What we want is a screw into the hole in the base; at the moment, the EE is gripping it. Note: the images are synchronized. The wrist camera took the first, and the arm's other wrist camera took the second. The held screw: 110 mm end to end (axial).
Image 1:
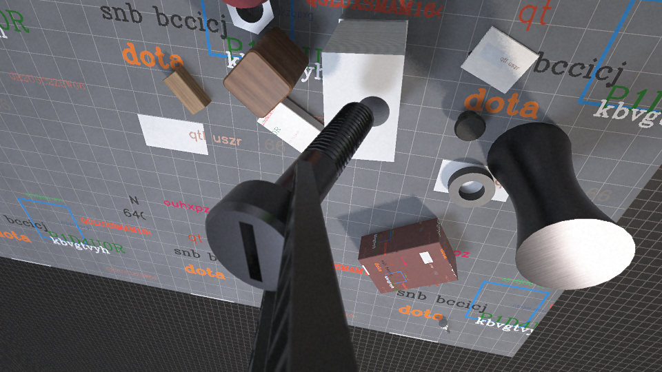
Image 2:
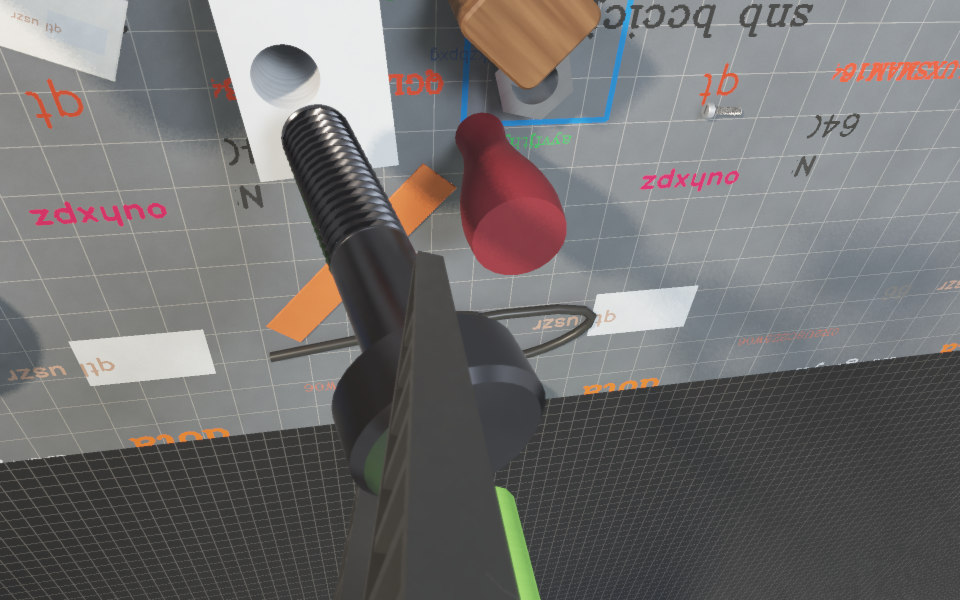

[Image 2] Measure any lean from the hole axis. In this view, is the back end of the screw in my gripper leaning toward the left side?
No

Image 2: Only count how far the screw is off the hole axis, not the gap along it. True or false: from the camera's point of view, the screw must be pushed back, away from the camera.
False

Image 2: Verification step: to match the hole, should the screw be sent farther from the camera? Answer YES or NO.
NO

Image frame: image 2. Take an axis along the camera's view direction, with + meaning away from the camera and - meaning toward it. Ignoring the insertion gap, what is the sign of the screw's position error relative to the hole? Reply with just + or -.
+

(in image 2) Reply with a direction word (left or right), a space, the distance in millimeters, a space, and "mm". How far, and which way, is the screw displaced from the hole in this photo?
right 8.2 mm

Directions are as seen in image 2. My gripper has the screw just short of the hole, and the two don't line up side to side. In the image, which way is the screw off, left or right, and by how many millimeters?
Right, 8.2 mm

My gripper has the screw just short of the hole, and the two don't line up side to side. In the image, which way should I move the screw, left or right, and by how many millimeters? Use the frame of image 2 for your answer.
Left, 8.2 mm
